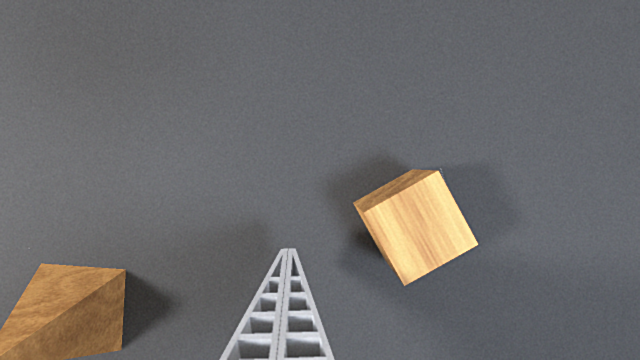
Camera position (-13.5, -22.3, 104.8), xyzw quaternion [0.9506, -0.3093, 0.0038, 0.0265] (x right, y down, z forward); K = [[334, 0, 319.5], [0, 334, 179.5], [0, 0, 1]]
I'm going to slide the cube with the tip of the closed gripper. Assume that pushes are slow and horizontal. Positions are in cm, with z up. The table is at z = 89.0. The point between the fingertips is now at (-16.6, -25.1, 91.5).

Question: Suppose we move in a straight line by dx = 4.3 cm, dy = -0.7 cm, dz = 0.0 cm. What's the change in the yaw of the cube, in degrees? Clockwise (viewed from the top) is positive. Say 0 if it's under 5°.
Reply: 23

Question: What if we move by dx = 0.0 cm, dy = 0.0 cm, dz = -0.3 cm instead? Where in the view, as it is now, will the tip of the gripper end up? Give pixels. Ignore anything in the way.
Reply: (289, 263)

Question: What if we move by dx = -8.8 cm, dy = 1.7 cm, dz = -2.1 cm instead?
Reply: (117, 333)

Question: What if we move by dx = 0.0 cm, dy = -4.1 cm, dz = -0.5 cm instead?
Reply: (347, 339)
